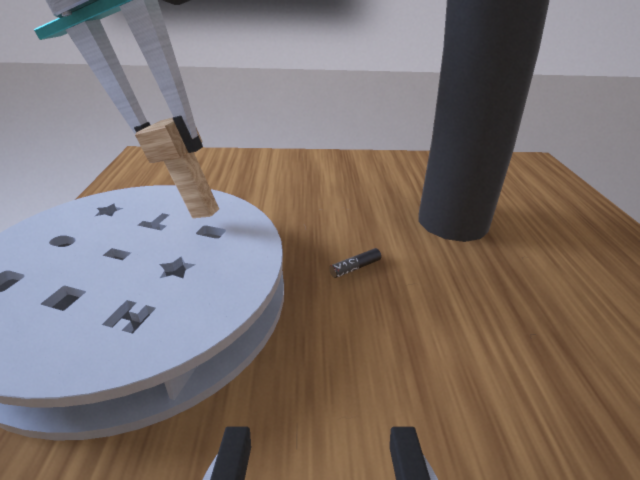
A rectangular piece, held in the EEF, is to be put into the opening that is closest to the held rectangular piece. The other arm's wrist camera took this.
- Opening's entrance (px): (211, 231)
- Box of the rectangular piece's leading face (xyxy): [191, 208, 220, 218]
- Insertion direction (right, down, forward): [-0.03, 0.82, 0.57]
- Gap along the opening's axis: 12.0 mm
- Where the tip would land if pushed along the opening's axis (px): (208, 227)

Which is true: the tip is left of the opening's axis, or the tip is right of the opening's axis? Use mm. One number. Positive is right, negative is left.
-1.5

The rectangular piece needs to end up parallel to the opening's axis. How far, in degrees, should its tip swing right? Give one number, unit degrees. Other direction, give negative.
-15

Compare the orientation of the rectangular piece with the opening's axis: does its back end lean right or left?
Left

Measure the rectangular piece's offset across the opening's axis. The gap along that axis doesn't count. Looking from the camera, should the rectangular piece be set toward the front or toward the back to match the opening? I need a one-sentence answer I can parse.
It should be set toward the front.

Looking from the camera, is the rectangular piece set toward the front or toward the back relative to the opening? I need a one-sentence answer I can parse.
It is set toward the back.

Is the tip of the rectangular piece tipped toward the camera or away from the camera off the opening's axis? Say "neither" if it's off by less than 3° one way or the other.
Toward

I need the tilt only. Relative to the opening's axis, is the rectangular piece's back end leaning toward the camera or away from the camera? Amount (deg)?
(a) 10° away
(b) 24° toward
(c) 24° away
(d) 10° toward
a
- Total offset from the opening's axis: 6.9 mm
